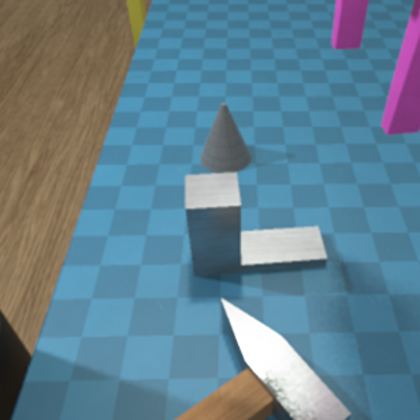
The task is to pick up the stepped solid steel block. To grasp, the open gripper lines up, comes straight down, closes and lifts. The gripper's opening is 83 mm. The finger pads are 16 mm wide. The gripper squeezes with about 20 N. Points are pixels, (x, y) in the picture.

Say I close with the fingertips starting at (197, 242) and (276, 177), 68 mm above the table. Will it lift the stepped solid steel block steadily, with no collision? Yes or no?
No
